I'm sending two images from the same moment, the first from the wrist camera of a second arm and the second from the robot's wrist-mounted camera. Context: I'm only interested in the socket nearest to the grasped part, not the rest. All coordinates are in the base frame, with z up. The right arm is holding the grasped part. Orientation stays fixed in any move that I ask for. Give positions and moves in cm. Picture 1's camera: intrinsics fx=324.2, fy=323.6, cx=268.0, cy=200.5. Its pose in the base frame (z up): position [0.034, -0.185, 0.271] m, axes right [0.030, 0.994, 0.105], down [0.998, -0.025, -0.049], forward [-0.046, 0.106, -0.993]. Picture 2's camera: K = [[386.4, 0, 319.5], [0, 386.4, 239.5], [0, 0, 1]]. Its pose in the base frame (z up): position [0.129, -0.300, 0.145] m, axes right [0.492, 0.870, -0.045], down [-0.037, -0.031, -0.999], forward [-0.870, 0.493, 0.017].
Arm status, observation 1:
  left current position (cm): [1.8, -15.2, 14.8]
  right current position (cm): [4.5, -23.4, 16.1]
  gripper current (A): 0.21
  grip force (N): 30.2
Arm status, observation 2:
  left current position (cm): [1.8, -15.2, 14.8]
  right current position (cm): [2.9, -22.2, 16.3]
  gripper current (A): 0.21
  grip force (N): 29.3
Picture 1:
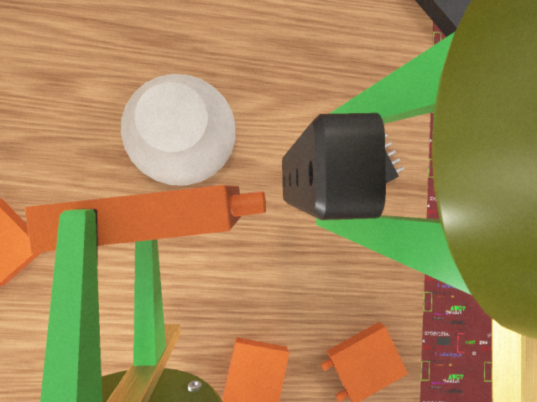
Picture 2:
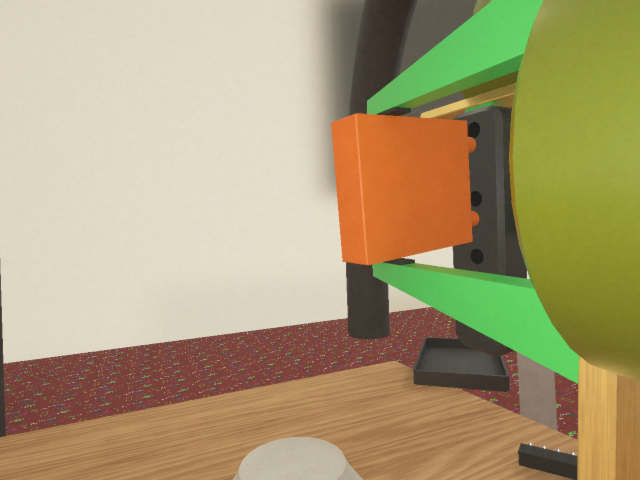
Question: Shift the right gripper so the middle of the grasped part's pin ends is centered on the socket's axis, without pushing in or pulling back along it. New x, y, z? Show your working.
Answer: Now at [2.9, -22.2, 16.3]
Move by [-0.7, -0.1, 0.8]
x: 2.9 - 0.7 = 2.2
y: -22.2 - 0.1 = -22.3
z: 16.3 + 0.8 = 17.1
Answer: [2.2, -22.3, 17.1]
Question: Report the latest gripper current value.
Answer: 0.21 A
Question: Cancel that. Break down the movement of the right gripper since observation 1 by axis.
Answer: [-1.6, 1.2, 0.2]
